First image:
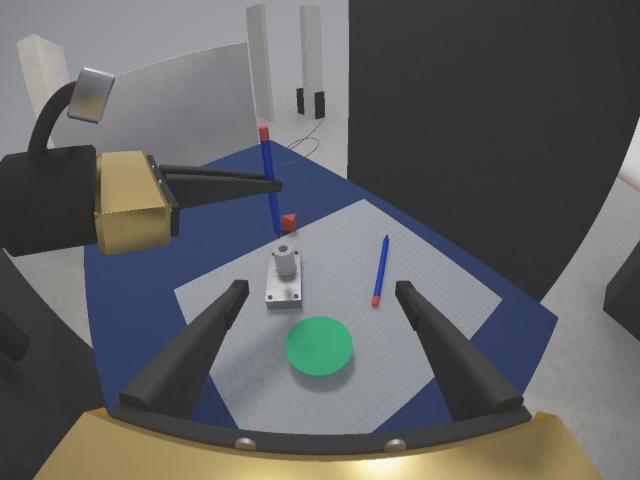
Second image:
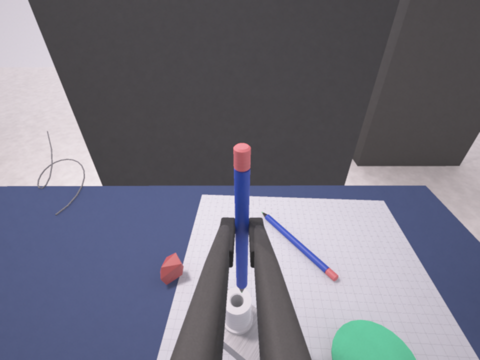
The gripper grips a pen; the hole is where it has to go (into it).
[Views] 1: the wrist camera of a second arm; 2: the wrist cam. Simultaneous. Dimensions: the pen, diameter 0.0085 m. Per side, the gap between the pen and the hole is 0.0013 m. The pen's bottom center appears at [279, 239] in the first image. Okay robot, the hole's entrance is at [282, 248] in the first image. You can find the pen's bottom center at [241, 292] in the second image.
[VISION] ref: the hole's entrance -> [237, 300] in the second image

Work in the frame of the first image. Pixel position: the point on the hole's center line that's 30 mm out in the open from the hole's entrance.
[279, 228]
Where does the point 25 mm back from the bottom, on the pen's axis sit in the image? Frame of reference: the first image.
[276, 221]
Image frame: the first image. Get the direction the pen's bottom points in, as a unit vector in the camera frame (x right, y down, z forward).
[0.03, 0.74, 0.67]
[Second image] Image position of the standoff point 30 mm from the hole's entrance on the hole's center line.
[236, 279]
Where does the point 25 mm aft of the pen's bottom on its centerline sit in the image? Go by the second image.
[241, 273]
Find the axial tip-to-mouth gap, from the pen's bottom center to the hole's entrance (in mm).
20
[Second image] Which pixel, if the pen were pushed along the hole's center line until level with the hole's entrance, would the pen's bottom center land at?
[241, 305]
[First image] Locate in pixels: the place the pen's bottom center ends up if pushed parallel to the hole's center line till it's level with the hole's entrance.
[281, 251]
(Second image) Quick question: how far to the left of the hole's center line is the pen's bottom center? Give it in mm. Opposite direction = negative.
-4
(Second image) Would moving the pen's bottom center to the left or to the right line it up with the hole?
Left
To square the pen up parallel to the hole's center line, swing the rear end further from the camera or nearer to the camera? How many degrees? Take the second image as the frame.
0°
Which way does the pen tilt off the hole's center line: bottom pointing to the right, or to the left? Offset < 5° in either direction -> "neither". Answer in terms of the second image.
neither
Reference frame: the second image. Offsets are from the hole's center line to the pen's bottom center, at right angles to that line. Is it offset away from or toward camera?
Toward
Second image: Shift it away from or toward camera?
Away
